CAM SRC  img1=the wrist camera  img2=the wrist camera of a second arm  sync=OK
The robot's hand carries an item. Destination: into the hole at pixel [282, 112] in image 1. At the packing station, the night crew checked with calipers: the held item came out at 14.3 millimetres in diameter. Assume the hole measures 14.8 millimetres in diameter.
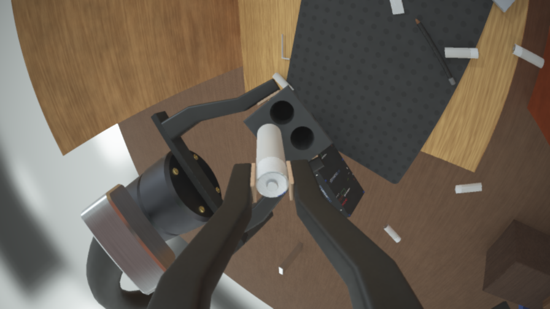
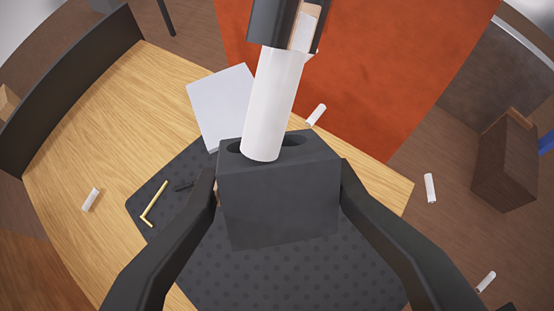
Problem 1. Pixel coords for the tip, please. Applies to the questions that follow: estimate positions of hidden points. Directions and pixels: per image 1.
(269, 134)
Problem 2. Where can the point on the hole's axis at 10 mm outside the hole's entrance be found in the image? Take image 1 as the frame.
(281, 113)
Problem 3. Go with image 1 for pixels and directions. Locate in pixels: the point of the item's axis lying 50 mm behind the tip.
(272, 185)
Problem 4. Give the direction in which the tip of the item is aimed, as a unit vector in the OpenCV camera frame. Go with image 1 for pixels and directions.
[-0.05, -0.50, 0.86]
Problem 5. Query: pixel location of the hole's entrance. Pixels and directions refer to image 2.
(243, 146)
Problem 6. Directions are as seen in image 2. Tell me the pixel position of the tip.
(259, 152)
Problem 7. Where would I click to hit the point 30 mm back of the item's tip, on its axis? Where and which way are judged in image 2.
(279, 71)
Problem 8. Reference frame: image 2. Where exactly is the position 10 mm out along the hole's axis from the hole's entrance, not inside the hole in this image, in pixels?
(240, 123)
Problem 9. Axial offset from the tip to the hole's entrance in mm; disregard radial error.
2.2 mm
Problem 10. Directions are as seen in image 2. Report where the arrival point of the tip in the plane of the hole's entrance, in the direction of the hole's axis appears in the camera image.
(259, 157)
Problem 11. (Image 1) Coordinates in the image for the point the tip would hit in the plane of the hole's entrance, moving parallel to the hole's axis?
(269, 133)
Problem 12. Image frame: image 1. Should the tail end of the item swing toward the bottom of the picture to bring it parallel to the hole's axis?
No
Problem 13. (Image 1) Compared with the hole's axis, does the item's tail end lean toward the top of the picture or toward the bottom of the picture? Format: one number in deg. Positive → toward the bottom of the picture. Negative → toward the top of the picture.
18
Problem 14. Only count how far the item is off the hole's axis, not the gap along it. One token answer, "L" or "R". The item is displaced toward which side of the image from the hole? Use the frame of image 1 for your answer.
L
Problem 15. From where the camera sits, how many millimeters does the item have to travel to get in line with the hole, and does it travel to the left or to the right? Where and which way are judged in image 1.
7.7 mm, to the right
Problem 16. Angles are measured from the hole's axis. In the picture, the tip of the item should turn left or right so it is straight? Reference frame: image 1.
right
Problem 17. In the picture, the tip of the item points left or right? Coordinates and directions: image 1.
left
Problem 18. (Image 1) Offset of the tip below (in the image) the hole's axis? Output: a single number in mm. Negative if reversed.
13.0
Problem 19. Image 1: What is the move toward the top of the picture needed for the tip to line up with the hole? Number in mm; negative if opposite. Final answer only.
13.0
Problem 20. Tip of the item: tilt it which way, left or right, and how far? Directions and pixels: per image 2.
17° to the right
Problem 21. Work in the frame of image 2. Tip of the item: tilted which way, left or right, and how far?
17° to the left
